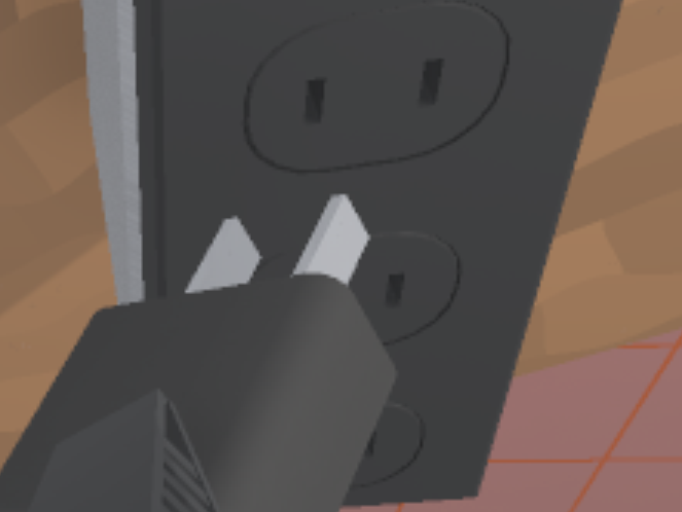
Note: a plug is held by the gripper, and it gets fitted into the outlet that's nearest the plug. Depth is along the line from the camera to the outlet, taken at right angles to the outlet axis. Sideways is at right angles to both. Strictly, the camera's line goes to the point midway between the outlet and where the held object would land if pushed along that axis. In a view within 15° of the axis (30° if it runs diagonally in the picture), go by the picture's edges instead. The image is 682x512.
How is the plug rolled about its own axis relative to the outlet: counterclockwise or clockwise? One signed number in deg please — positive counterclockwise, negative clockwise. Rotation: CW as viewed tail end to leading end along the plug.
28

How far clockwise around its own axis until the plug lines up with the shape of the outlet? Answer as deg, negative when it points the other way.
28

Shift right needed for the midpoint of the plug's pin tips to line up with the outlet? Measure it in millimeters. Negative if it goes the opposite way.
11.7

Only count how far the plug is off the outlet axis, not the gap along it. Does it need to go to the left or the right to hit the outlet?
right
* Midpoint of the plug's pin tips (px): (296, 226)
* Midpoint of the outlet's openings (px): (371, 92)
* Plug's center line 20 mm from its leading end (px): (233, 347)
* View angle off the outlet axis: 40°
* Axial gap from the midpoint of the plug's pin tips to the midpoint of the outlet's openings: 20.8 mm
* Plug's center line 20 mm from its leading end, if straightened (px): (332, 355)
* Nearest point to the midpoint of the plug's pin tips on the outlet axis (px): (414, 206)
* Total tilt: 28°
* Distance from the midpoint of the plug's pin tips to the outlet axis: 12.0 mm
